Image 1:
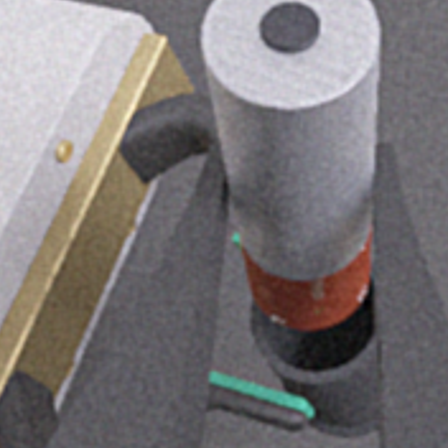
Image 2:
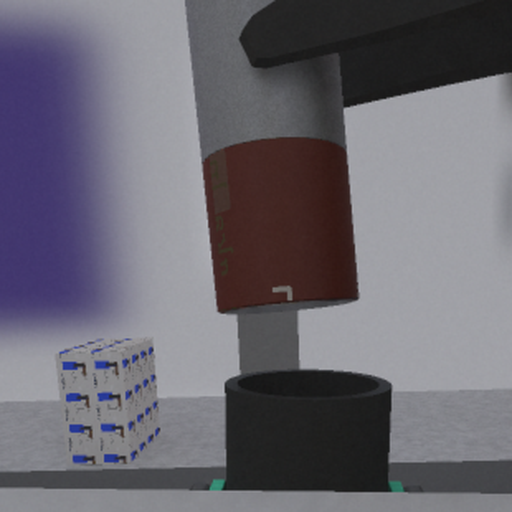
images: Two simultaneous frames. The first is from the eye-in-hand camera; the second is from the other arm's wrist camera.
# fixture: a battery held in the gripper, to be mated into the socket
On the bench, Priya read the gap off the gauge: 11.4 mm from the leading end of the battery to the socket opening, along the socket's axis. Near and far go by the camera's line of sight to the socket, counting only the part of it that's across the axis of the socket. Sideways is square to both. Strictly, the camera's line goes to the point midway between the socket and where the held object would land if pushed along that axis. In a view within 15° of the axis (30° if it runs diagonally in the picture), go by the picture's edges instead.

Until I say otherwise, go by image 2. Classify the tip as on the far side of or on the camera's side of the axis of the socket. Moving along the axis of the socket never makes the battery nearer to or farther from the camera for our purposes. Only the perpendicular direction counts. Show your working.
Image 2: tip at (288, 308), socket at (308, 382)
Image 1: tip at (308, 270), socket at (319, 310)
Let g be the gap along the axis, d the offset away from image 2's camera, and s the offset to the right in image 2
s ≈ -3.1 mm
In image 2 it looks 11.0 mm out along the axis: 0.98 g + 0.18 d = 11.0
In image 1 it looks 6.7 mm out along the axis: 0.34 g - 0.67 d - 0.66 s = 6.7
Solving: g = 11.4 mm, d = -1.1 mm
=> Camera's side
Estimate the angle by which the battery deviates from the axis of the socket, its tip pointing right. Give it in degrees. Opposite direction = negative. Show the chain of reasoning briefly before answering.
Tip at (288, 308)
30 mm back along its center line: (268, 98)
If it were straight, that would be at (290, 89)
The difference has a component of 21.9 px left
At about 7.1 px/mm, that's 21.9 / 7.1 = 3.1 mm
Its back end leans asin(3.1 / 30) = 6° that way, so its tip points right
=> 6
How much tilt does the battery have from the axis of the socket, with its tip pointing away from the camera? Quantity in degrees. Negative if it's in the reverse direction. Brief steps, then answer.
If it were straight, the battery would be seen about 86° from end-on
It's seen about 93° from end-on
Its back end leans 93 - 86 = 7° away from the camera, so its tip points towards the camera
=> -7
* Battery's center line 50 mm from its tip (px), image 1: (296, 118)
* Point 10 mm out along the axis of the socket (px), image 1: (310, 292)
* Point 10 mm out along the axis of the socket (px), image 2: (309, 317)
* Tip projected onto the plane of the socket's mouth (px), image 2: (288, 383)
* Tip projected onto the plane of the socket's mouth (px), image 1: (319, 292)
